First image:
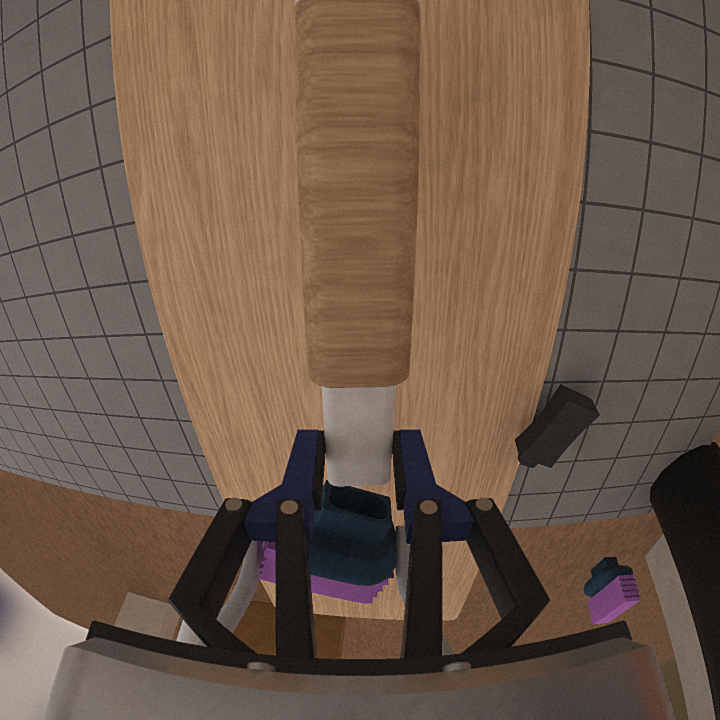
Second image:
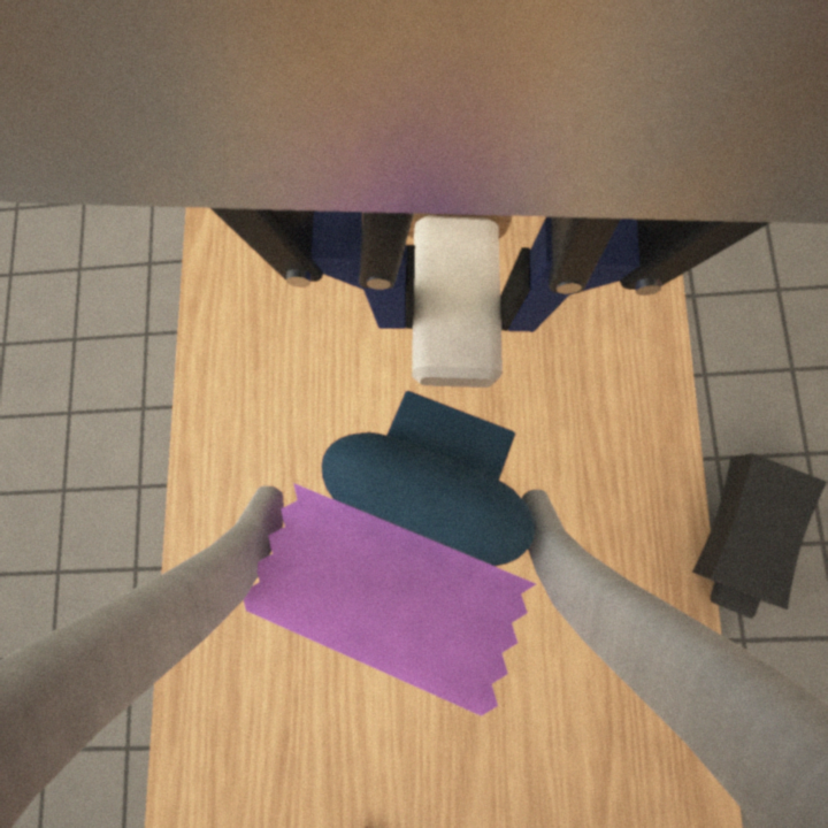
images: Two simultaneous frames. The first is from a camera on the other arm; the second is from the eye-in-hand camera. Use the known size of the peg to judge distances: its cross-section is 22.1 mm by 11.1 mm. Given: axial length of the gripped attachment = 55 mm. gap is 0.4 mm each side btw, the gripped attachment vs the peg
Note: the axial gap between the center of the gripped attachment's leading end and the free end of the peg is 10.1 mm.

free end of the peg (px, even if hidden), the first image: (359, 478)
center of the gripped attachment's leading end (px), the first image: (358, 502)
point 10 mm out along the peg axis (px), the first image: (359, 497)
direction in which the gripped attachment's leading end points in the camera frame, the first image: [0.36, -0.83, -0.42]
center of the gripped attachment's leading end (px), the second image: (457, 419)
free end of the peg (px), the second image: (456, 382)
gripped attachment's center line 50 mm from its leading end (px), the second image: (374, 629)
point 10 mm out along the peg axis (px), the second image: (457, 421)
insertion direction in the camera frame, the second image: [0.01, -0.97, 0.25]
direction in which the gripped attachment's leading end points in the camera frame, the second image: [0.38, -0.89, 0.27]
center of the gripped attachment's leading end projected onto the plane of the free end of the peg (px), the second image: (457, 379)
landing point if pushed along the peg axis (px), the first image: (358, 483)
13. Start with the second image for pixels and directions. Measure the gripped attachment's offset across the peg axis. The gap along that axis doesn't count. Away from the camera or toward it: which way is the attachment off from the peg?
toward
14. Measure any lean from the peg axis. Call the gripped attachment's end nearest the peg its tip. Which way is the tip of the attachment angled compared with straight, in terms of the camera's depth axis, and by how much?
Away from the camera, 4.3°
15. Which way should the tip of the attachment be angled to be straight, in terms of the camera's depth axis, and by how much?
Toward the camera, 4.3°
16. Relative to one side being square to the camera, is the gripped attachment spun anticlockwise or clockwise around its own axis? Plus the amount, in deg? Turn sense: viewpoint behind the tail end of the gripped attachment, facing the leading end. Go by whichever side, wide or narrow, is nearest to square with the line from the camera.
anticlockwise, 1.1°
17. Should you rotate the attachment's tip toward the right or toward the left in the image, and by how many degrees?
Toward the left, 20.9°
